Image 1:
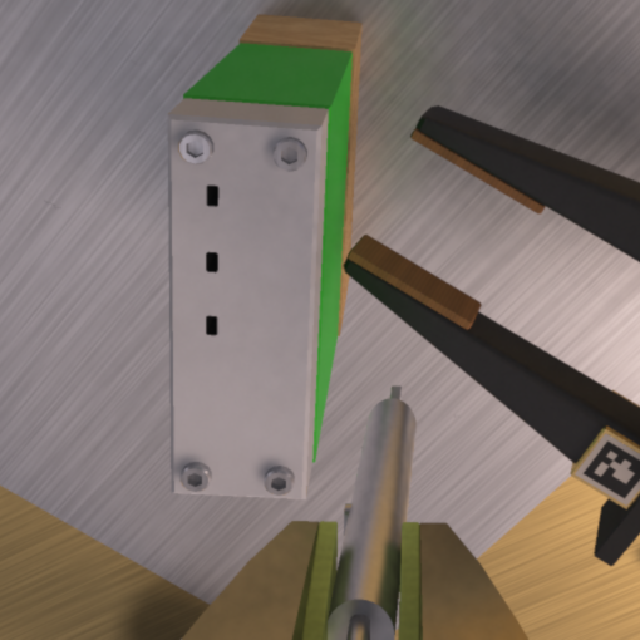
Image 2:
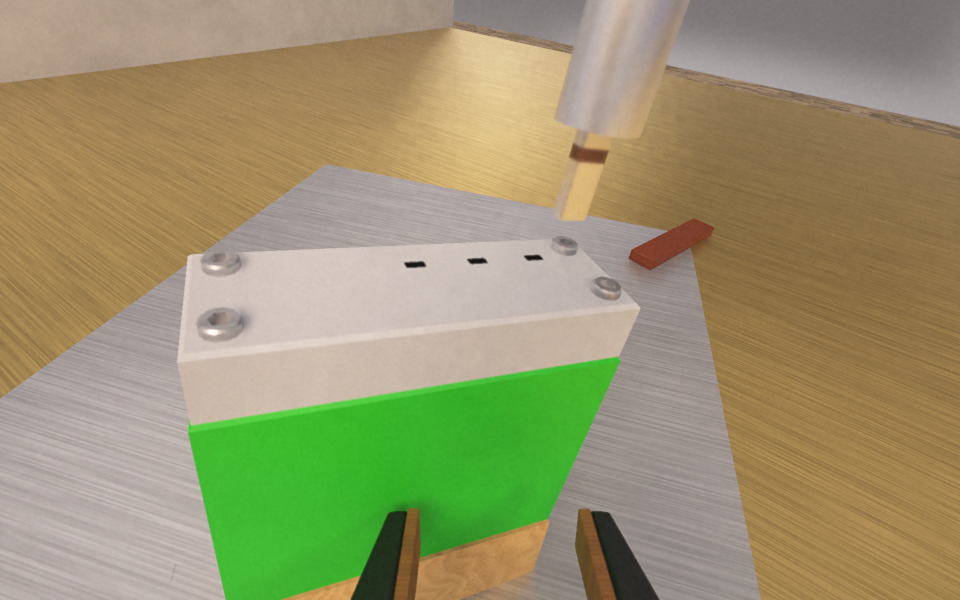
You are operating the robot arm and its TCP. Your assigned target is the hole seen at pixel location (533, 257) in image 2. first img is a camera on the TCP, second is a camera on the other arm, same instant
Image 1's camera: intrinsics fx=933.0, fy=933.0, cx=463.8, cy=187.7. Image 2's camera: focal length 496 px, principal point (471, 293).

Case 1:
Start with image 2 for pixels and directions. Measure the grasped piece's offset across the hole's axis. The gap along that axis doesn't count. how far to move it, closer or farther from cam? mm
farther, 43 mm
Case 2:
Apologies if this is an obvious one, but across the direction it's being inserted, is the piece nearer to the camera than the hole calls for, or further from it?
nearer
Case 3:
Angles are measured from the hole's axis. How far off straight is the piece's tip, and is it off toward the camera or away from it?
4°, toward the camera
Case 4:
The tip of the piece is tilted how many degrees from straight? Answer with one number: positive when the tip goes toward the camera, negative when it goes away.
+4°
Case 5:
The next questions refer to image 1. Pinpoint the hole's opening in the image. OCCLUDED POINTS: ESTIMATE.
(212, 195)
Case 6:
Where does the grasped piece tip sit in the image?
(396, 395)
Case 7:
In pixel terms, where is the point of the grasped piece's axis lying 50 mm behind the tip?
(365, 599)
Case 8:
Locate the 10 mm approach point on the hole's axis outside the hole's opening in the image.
(200, 213)
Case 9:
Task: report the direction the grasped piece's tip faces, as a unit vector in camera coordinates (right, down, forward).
[0.00, -0.26, 0.97]
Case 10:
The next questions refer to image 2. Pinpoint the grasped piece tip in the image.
(568, 217)
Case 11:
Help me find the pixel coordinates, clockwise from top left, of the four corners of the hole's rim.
(523, 255), (539, 254), (543, 259), (527, 260)
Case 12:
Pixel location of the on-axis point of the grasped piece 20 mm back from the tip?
(631, 21)
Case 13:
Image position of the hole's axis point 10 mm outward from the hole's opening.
(545, 216)
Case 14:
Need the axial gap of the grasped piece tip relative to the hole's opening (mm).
29 mm
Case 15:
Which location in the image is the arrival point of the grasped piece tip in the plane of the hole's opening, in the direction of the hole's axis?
(512, 396)
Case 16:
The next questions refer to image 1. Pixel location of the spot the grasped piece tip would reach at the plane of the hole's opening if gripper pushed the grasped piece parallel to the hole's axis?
(399, 317)
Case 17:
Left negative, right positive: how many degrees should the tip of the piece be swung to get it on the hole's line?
-4°
